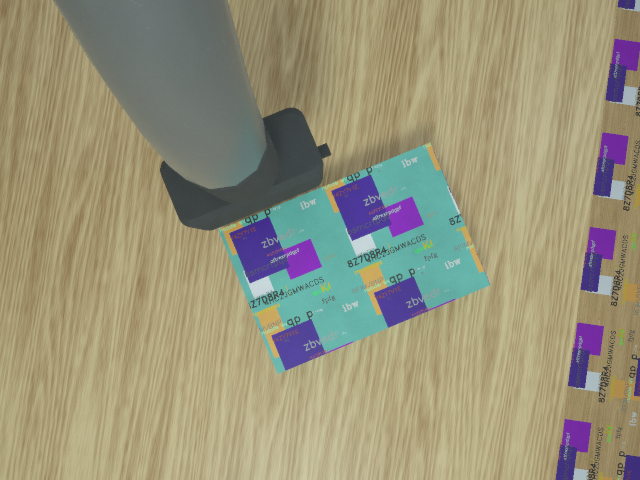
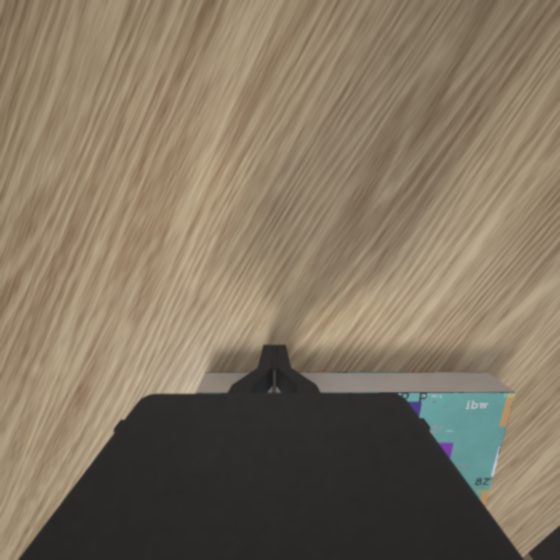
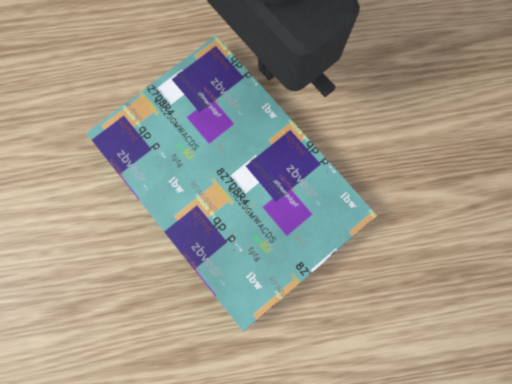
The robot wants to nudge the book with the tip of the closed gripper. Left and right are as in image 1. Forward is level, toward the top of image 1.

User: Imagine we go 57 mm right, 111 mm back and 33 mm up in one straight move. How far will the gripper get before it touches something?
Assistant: About 13 mm
